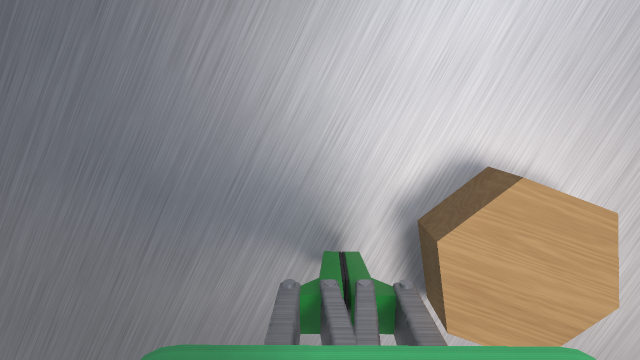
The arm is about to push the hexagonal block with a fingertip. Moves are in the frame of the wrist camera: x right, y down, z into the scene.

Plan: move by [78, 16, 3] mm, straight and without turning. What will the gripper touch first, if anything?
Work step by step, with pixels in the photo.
Path of the gripper's tip: [341, 266] to [500, 298]
Height above the table: 14 mm to 14 mm
After 33 mm, a finger hits the hexagonal block at [442, 282].
Answer: The hexagonal block
